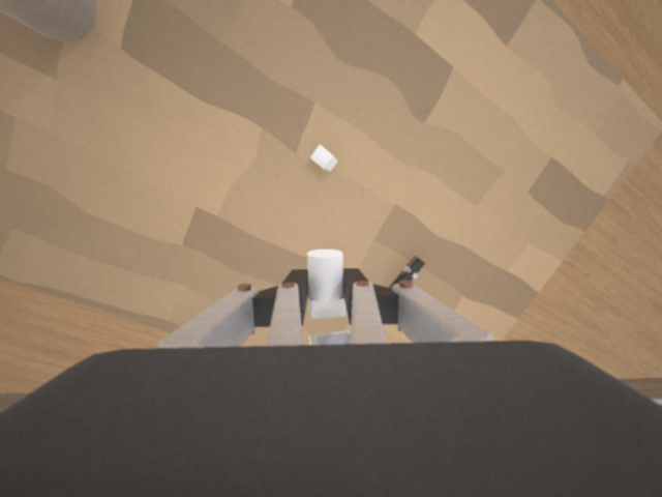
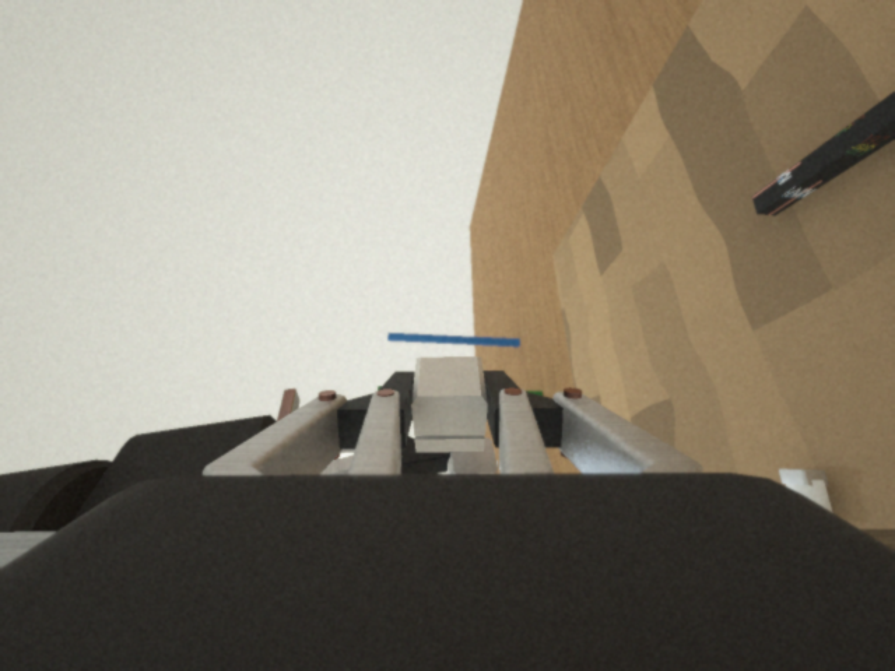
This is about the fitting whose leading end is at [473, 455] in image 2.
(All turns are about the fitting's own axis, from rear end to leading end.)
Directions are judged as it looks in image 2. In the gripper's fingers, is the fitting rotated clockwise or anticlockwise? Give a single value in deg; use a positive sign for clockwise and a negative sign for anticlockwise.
8
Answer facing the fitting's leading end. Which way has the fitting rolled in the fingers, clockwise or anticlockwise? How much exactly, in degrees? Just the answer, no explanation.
Clockwise, 8°
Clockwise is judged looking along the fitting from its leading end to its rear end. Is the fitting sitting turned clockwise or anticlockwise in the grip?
Clockwise
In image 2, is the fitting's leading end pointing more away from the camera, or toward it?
Toward
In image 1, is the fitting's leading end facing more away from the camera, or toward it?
Away
